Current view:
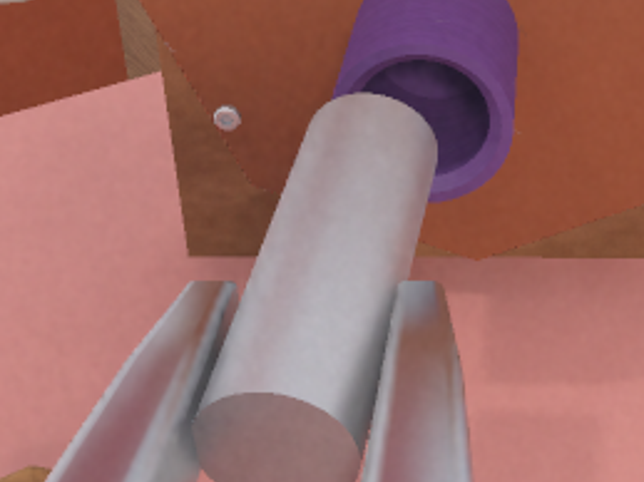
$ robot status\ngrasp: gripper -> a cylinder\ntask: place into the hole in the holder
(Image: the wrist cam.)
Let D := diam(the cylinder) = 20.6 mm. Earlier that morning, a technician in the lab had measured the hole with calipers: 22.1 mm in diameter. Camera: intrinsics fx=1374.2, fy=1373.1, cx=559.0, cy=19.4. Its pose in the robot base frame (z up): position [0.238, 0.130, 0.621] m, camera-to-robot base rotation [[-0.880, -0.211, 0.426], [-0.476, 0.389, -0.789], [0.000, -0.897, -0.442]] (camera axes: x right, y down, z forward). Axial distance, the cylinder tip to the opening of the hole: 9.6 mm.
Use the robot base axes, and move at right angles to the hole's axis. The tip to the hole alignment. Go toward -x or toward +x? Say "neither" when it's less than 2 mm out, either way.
-x
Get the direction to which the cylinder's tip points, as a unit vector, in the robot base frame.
[0.40, -0.91, 0.11]
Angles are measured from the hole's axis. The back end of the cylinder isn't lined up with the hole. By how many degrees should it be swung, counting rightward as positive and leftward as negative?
+3°
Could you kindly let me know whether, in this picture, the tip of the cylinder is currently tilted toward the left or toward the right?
The tip is tilted toward the right.
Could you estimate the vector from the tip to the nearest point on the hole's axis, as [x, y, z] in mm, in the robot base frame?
[-5.8, -3.1, -1.8]
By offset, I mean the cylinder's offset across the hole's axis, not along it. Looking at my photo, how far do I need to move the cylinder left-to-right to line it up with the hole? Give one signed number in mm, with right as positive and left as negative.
+6.9 mm
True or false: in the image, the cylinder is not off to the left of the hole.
False
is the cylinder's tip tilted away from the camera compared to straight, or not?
no
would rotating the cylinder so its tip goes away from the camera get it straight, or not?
yes
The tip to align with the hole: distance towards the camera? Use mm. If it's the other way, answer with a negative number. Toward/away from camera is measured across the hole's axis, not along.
-0.3
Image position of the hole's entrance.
(421, 125)
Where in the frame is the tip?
(372, 147)
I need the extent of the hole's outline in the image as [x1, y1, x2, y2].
[353, 66, 488, 182]
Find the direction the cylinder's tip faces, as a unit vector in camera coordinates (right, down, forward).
[0.08, -0.54, 0.84]
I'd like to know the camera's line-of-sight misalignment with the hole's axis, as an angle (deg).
31
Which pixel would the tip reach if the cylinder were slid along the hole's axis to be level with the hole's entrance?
(379, 115)
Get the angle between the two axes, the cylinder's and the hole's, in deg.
8
